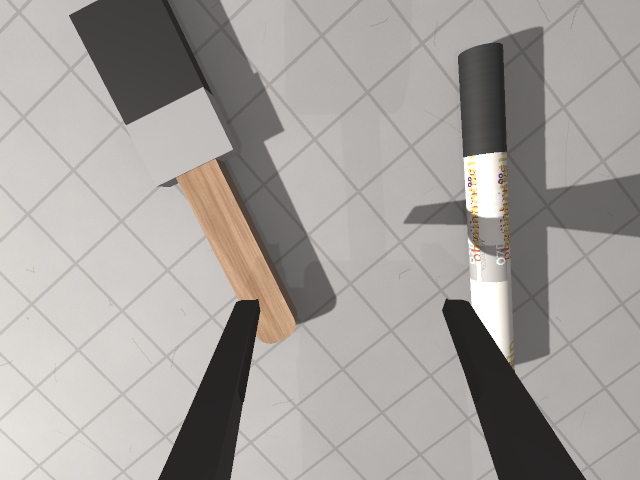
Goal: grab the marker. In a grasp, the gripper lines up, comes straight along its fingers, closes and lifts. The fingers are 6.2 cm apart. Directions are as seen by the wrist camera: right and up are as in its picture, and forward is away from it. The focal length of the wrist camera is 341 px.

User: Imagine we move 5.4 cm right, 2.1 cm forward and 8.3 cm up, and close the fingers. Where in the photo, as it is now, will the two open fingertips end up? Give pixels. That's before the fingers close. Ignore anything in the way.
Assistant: [404, 87] and [561, 86]

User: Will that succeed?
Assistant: Yes.
